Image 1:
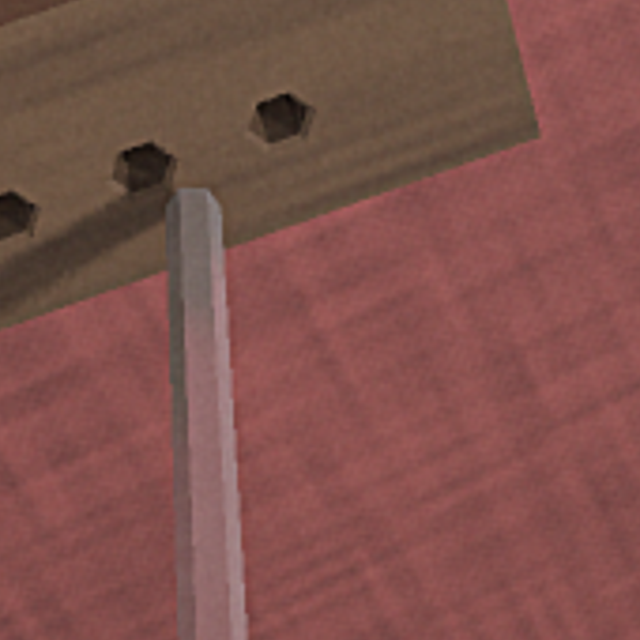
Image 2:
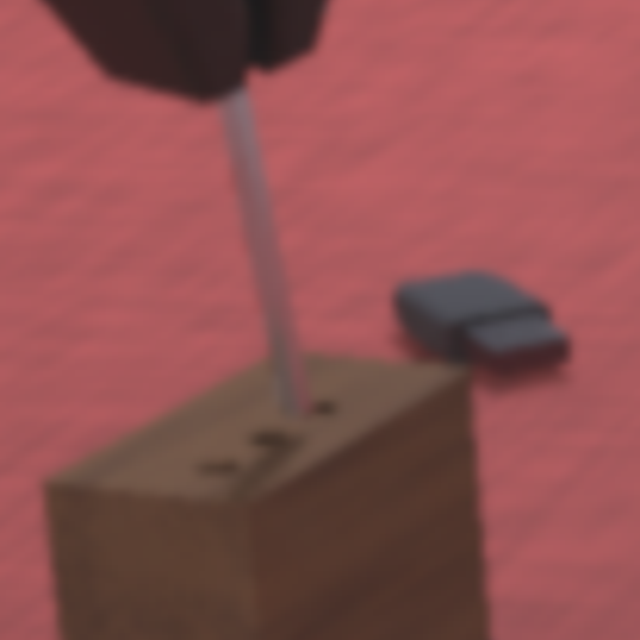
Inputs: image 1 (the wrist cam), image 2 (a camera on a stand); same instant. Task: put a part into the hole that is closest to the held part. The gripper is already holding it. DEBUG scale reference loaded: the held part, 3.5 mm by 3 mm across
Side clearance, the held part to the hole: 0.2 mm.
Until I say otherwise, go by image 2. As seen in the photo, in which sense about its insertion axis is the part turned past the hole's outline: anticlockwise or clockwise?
clockwise

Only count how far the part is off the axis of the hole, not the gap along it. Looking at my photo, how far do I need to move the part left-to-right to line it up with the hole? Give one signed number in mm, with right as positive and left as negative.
-3 mm

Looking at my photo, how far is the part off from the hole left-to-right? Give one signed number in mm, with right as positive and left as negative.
+3 mm

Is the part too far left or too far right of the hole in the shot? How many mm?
Right, 3 mm

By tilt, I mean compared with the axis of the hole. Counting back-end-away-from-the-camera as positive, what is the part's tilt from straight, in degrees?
-8.9 degrees

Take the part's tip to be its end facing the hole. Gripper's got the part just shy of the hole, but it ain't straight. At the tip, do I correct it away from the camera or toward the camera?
Toward

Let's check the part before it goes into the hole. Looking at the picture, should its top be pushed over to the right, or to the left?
Right

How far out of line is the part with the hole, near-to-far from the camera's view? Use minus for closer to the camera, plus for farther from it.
+1 mm
